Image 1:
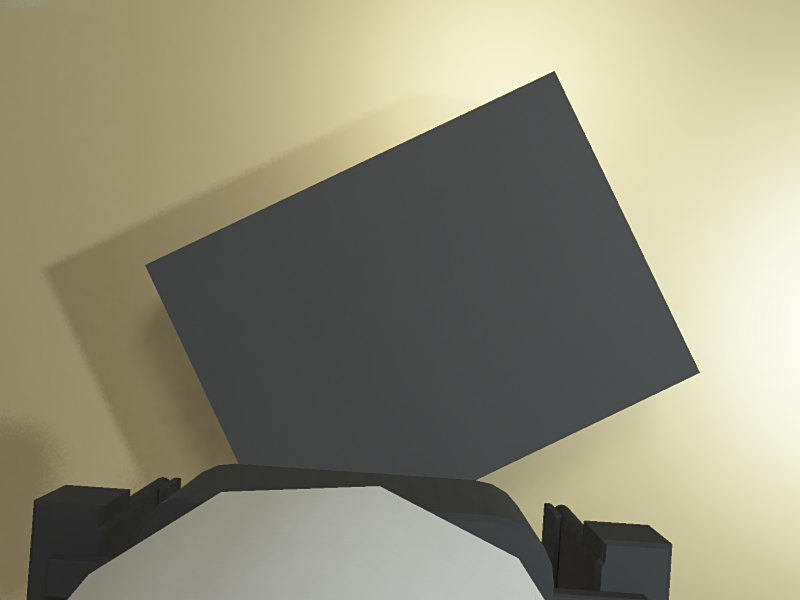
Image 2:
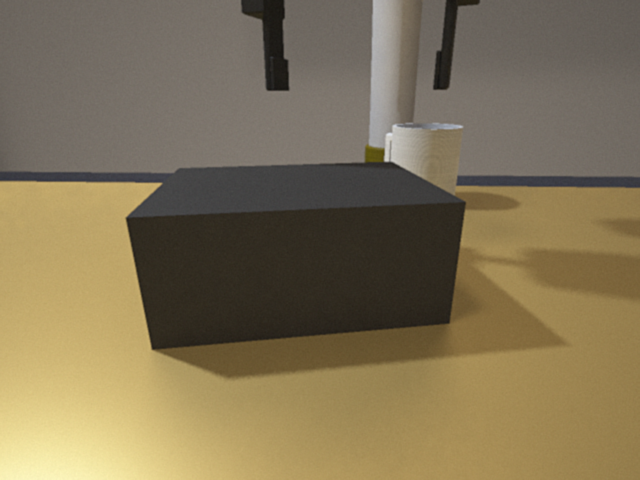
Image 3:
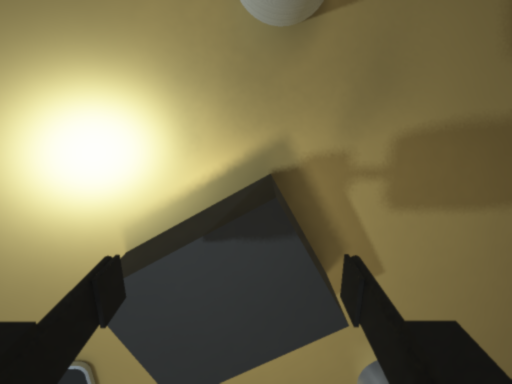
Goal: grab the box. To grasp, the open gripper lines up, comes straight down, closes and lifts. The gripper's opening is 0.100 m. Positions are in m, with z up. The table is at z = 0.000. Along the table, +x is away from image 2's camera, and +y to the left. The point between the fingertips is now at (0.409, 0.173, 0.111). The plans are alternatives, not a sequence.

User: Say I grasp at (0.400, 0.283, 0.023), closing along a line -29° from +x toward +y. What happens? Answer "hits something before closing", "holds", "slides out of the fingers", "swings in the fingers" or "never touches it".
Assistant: slides out of the fingers

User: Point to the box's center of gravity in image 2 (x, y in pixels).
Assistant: (297, 236)

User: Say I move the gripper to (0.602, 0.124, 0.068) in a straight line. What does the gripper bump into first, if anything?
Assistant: The mug

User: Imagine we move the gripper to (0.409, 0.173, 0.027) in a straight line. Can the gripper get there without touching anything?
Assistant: Yes

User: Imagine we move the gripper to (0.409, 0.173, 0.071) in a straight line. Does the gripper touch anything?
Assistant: No
